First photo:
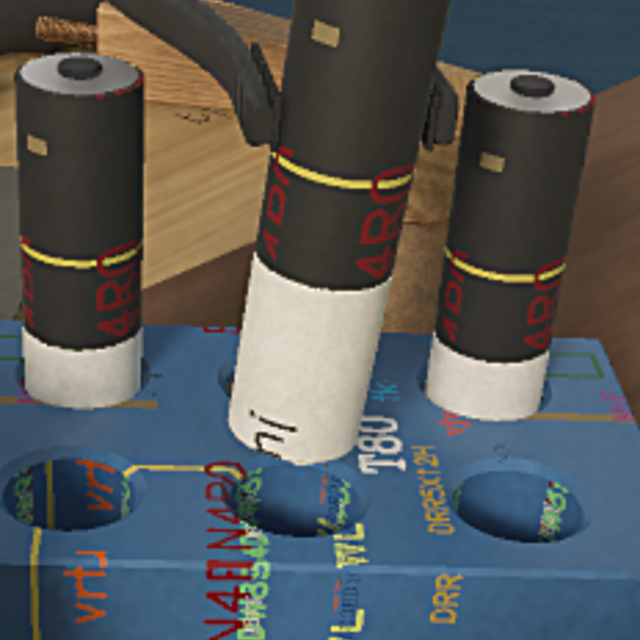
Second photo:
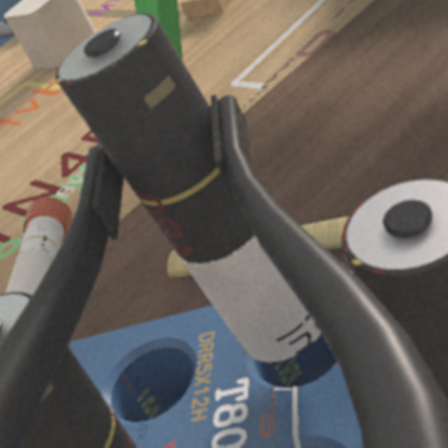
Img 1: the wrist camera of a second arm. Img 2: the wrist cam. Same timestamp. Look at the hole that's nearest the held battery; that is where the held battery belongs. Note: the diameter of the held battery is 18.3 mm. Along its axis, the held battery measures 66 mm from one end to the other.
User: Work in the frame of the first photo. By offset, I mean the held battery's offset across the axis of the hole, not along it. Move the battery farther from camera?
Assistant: No
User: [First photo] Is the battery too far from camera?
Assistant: Yes
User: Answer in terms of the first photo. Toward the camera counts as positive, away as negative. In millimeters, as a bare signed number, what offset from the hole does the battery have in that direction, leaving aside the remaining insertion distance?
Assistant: -3
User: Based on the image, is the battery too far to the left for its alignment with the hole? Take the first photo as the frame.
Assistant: Yes
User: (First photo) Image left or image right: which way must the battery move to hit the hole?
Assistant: Image right
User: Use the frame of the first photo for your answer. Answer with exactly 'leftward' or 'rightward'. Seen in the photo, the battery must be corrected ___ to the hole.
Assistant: rightward
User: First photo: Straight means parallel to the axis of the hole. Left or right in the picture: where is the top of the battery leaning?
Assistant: Right
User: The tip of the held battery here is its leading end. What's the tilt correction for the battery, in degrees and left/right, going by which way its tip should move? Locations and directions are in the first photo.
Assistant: 5° right
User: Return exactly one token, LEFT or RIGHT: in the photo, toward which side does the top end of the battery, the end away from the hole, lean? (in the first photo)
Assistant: RIGHT
